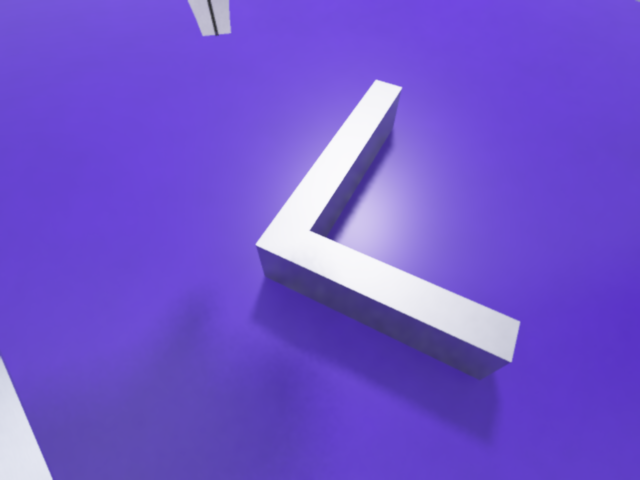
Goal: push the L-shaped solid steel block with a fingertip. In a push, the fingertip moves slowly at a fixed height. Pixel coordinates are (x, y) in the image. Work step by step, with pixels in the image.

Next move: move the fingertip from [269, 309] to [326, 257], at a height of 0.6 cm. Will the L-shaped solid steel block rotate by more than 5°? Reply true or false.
Center of mass: [357, 218]
Looking along the push, its line passes 0.1 cm right of the center of mass.
That leaves almost no lever to turn it.
Answer: false
